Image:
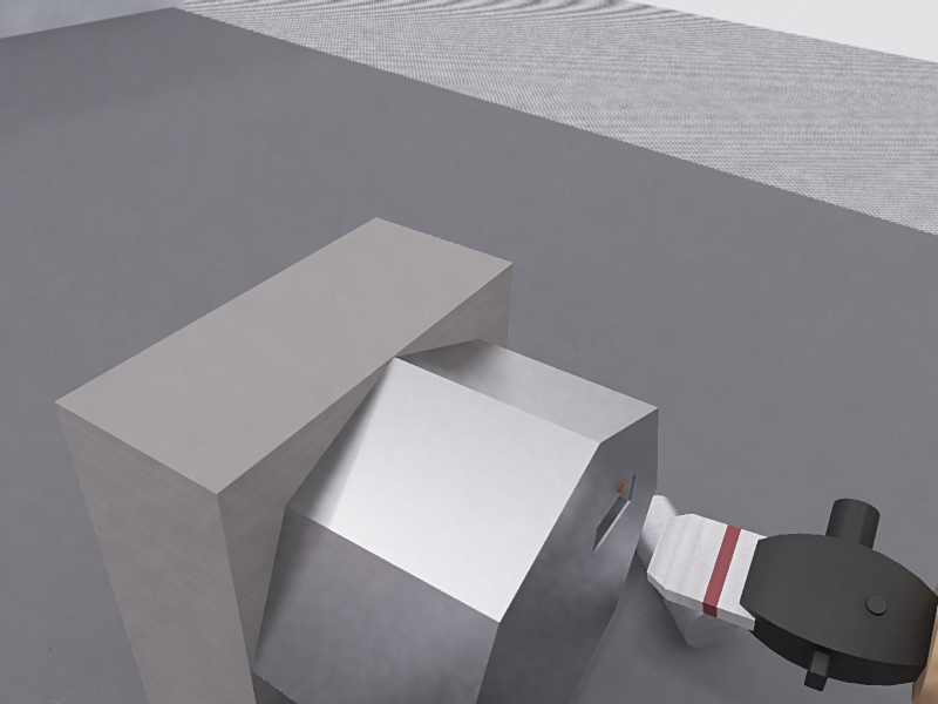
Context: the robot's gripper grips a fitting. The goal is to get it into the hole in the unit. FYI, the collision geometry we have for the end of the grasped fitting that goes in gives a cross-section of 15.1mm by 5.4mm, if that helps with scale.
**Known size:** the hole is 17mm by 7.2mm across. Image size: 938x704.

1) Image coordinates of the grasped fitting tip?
(657, 548)
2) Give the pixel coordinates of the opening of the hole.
(614, 513)
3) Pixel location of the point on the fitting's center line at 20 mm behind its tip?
(769, 586)
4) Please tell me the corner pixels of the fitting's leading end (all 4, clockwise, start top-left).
(666, 518), (667, 527), (648, 579), (646, 571)
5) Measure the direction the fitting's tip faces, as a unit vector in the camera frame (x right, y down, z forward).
[-0.88, -0.23, 0.42]
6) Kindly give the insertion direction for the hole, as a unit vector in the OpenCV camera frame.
[-0.84, -0.33, 0.42]
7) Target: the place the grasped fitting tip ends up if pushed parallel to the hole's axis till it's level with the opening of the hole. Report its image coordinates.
(608, 526)
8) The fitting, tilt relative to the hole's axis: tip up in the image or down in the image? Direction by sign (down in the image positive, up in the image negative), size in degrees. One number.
6
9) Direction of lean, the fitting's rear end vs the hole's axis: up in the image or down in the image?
Up
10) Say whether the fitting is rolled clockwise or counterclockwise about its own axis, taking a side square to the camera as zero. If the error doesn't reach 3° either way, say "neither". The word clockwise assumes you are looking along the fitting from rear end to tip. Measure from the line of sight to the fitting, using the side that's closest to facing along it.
Clockwise
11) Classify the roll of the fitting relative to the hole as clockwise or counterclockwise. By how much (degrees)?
23° counterclockwise
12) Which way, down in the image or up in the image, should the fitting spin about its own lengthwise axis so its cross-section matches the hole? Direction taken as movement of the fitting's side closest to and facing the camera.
Up
